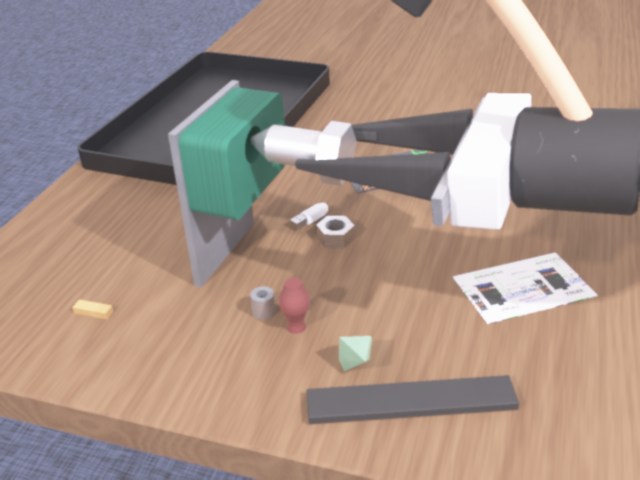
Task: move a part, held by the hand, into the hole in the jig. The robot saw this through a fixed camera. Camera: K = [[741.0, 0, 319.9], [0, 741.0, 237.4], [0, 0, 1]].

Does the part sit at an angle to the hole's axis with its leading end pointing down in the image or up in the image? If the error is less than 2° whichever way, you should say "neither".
neither
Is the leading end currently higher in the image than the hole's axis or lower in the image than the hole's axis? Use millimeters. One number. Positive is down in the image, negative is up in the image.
-2.8
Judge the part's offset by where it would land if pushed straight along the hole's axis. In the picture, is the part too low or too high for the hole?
It's too high in the picture.
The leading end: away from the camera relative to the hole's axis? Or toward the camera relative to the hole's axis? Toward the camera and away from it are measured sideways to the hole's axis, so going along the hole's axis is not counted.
toward
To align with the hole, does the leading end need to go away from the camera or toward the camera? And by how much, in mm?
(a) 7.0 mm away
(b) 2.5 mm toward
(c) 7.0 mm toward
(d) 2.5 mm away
d
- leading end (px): (252, 140)
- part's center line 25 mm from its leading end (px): (286, 145)
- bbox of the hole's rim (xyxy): [244, 125, 261, 163]
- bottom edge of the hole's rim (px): (250, 163)
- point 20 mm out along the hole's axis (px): (280, 148)
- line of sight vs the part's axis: 65°
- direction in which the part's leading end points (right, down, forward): [-0.93, -0.19, 0.32]
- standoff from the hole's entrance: 0.1 mm
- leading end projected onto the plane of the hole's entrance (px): (252, 140)
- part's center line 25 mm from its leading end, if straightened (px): (286, 145)
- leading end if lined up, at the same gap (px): (253, 144)
